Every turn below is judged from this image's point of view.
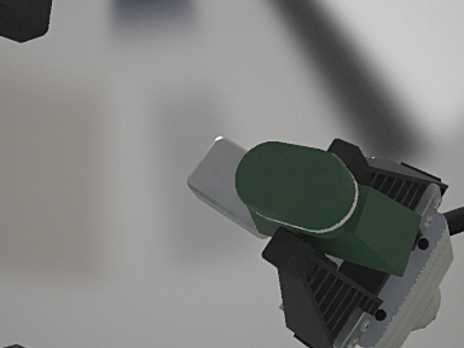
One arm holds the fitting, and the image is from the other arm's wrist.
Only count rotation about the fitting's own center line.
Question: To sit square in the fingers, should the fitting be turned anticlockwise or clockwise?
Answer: Clockwise
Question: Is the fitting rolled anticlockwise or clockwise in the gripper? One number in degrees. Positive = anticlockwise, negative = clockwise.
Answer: 12.6
